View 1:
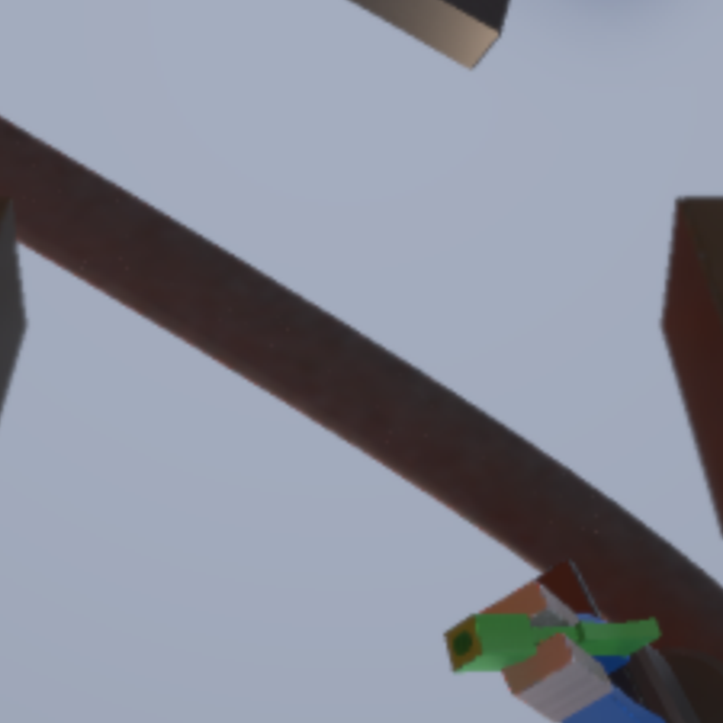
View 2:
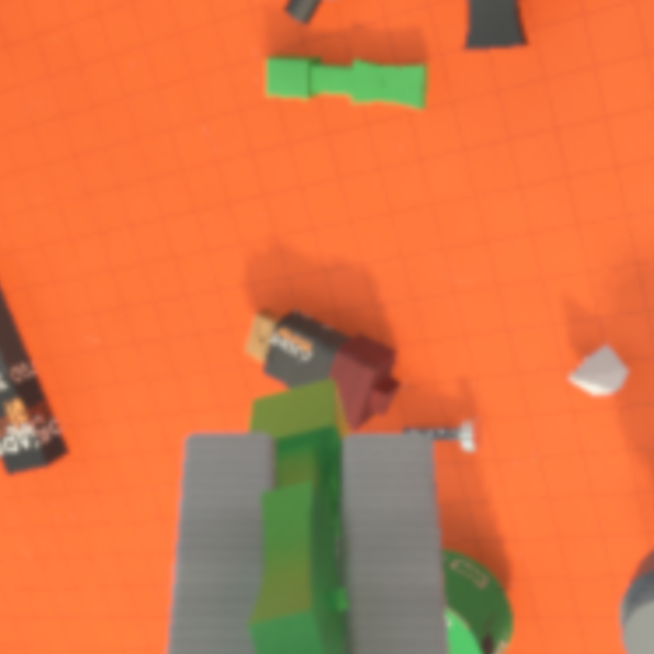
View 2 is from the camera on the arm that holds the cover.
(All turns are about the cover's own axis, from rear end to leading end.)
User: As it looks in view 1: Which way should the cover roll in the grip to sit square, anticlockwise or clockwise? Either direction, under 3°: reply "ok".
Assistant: Anticlockwise

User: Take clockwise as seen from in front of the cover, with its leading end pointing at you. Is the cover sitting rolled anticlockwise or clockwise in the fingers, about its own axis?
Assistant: Clockwise

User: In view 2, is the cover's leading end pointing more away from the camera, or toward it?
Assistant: Away
